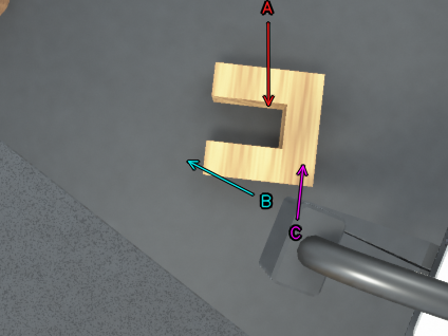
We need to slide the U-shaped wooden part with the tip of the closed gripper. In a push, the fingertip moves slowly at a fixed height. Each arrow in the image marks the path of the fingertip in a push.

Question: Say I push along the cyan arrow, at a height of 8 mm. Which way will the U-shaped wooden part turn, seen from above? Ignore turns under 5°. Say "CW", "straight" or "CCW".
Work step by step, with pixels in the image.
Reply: The push goes from (252, 194) to (188, 161).
In the image, it goes mostly left.
The center of mass is at (268, 126).
The push's line passes below the center of mass.
Pushing left, below the center of mass, turns it clockwise.
Answer: CW
